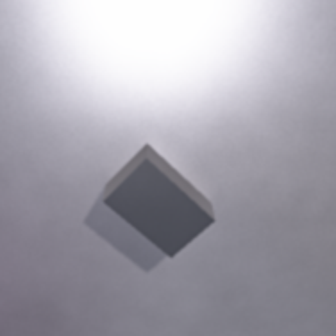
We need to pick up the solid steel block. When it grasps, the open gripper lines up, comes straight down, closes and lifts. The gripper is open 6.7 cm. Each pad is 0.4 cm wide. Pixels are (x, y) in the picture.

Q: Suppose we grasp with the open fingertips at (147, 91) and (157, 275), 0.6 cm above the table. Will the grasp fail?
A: No.
